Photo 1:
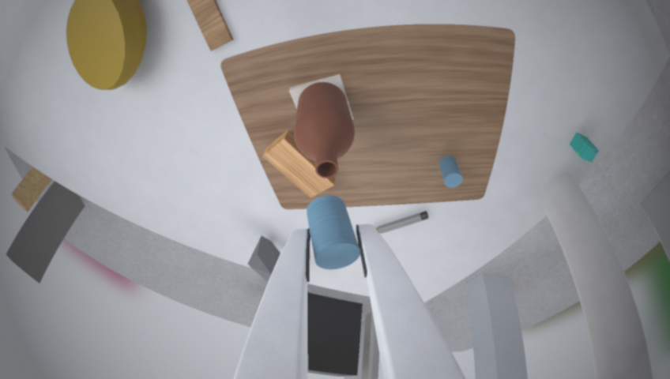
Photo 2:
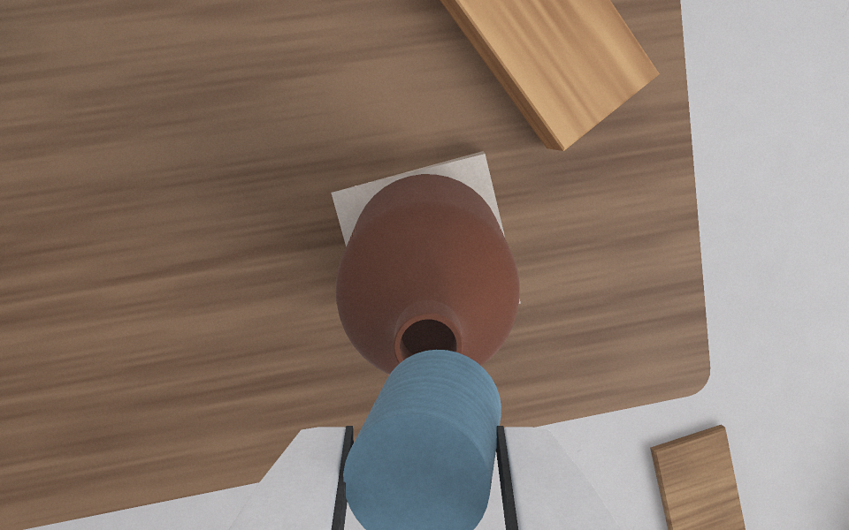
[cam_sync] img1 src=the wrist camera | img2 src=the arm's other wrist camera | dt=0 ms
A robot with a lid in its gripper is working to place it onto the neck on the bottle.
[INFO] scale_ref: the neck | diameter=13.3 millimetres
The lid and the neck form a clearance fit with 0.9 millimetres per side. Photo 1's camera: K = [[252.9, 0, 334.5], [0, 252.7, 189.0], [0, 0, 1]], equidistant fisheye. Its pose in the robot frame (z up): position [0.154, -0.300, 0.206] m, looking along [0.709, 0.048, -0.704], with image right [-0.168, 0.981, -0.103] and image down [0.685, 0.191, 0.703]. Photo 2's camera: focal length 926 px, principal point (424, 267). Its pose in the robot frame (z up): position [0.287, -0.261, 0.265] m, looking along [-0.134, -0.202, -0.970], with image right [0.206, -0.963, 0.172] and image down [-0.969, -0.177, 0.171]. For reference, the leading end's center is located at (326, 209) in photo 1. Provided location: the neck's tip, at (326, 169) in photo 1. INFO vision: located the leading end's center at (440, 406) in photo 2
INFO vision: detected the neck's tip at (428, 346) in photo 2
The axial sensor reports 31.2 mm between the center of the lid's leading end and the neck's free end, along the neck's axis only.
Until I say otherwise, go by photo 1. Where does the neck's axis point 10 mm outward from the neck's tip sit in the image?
(327, 180)

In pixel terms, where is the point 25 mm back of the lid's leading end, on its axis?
(336, 252)

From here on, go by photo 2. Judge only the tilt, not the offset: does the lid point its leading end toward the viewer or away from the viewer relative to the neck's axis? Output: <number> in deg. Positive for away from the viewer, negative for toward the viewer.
0

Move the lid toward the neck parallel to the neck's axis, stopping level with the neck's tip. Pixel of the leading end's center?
(437, 347)

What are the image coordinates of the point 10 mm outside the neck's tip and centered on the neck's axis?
(428, 363)

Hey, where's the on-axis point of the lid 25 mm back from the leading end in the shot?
(418, 475)

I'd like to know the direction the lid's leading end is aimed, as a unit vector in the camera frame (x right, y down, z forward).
[0.13, -0.21, 0.97]

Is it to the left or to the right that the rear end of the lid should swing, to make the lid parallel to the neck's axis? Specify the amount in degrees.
Right, 8°

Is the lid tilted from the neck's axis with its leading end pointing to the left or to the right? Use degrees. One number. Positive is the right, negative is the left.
+8

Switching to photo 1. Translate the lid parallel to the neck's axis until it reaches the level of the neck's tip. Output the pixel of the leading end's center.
(323, 169)
